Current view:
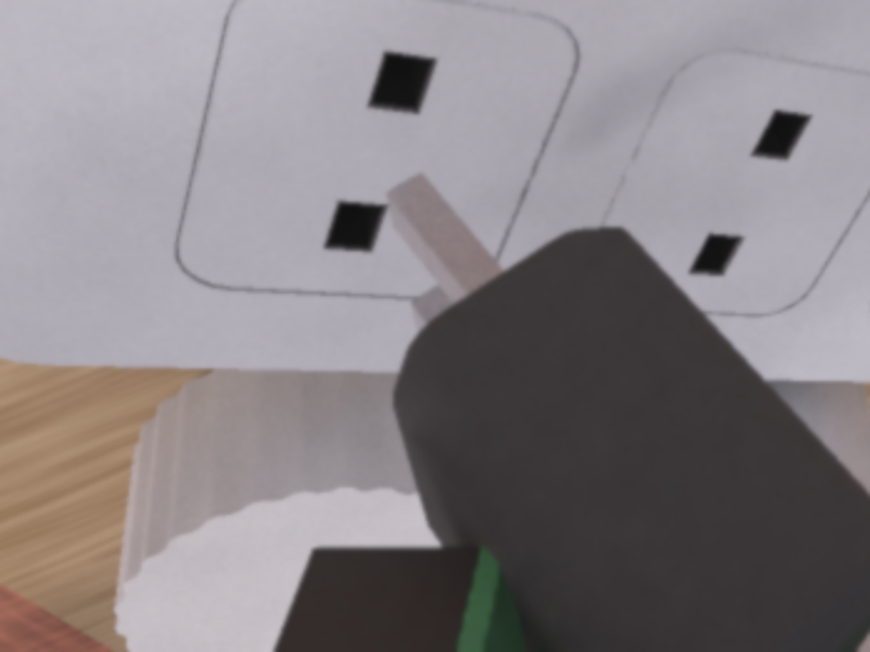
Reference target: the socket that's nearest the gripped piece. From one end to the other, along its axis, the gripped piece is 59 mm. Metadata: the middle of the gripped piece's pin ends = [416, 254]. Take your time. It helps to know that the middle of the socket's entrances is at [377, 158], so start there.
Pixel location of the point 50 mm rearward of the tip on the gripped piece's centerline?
[723, 638]
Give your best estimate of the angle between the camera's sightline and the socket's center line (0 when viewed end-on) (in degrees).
42 deg
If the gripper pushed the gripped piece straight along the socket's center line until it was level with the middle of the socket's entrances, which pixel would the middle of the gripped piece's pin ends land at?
[408, 171]
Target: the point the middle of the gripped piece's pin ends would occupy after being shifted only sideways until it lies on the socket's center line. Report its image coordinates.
[384, 241]
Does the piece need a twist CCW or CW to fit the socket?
It needs a 24° twist CW.
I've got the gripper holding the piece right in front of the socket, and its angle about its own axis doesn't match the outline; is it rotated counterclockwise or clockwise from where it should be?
It's rotated 24° counterclockwise from where it should be.
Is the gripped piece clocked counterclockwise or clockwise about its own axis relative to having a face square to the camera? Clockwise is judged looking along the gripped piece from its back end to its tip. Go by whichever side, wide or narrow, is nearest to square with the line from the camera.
Clockwise
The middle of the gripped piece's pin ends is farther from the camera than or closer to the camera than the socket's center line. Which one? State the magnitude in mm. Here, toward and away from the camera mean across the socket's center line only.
Farther, 2.6 mm
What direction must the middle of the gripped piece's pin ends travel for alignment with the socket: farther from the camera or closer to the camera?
Closer
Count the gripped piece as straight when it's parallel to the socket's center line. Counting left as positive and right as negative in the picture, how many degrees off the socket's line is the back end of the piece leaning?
-27°
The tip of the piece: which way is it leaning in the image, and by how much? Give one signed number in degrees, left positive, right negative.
27°
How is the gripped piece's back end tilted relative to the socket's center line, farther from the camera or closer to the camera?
Farther
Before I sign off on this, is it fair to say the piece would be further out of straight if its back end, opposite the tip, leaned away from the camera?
Yes
